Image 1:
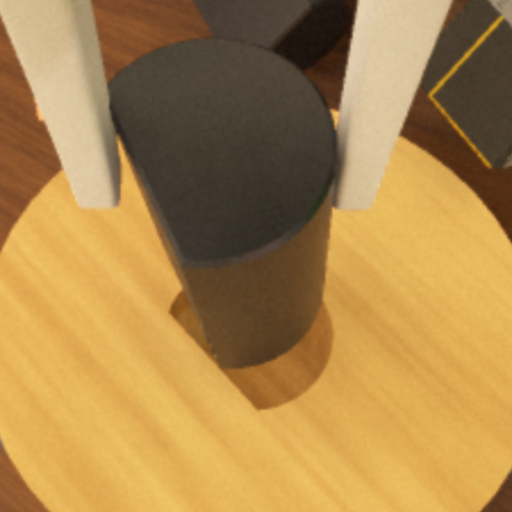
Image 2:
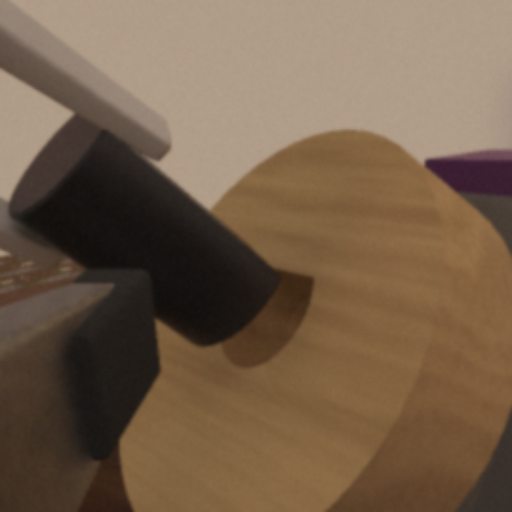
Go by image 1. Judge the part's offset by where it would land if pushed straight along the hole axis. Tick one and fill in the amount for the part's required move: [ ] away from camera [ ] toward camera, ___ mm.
Toward camera, 4.0 mm

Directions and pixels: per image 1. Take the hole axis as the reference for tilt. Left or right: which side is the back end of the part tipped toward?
Left

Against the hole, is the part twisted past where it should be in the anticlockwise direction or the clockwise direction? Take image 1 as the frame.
clockwise

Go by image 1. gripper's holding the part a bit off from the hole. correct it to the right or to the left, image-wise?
to the right

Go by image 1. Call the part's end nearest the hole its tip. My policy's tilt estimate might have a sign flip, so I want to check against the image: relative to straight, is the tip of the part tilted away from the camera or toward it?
The tip is tilted away from the camera.

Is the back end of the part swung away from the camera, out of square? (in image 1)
No
